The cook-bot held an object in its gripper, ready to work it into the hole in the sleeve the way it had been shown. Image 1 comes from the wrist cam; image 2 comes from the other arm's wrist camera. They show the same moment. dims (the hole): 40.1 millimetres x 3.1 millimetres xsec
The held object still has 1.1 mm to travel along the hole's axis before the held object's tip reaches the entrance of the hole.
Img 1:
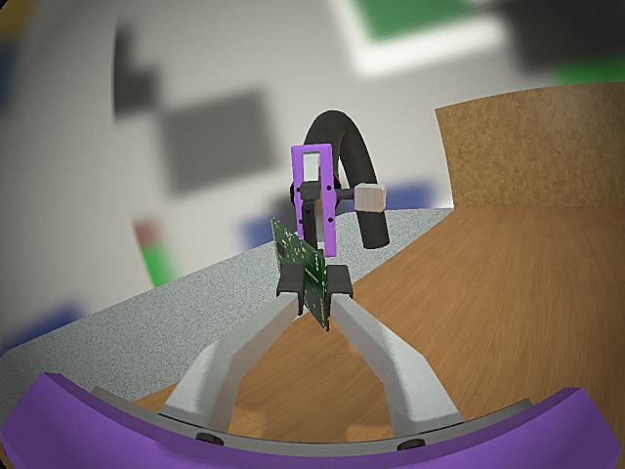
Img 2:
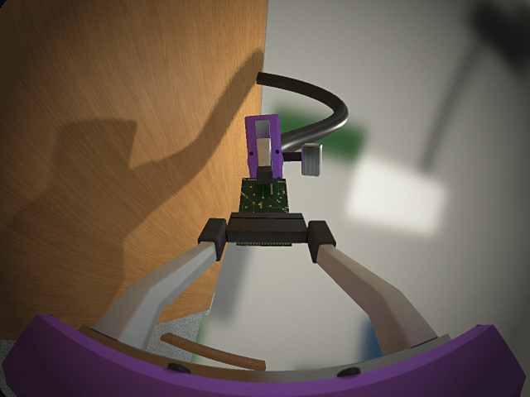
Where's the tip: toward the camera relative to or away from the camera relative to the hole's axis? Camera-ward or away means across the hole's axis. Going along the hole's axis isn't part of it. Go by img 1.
Away

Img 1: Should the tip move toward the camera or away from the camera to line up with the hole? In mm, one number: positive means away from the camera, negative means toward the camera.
-8.5

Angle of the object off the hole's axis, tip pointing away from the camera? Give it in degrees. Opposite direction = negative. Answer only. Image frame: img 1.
9

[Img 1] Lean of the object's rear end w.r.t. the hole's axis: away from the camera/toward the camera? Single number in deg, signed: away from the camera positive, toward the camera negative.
-9

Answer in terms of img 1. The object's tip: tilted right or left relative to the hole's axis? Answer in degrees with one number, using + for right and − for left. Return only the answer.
-26

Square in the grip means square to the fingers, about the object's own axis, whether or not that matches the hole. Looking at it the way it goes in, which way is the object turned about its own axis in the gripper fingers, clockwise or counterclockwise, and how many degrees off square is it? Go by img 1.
7° counterclockwise

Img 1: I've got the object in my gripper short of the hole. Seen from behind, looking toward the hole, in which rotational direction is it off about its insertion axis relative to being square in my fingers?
Counter-clockwise
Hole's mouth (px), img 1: (310, 240)
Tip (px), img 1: (275, 245)
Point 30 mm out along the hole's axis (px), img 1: (308, 262)
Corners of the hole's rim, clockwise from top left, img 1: (305, 210), (310, 209), (314, 268), (309, 268)
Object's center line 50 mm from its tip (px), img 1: (309, 281)
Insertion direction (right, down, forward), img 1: [0.01, -0.36, 0.93]
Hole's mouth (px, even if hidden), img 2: (266, 218)
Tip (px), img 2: (264, 245)
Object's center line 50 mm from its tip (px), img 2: (264, 191)
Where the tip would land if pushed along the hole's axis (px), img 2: (264, 246)
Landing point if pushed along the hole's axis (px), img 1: (275, 244)

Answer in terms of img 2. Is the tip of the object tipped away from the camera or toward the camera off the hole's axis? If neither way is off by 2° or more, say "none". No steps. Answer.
Away

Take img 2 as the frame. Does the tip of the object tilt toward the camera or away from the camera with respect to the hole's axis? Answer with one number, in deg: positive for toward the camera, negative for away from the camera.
-28
